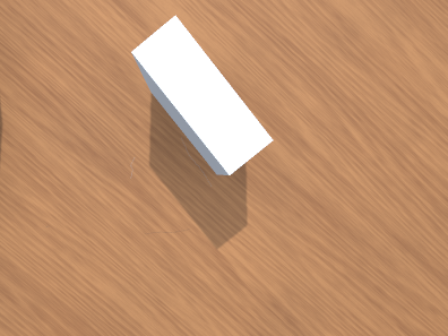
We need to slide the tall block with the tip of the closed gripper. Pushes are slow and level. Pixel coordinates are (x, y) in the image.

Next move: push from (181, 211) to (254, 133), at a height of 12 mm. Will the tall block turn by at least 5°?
Yes.
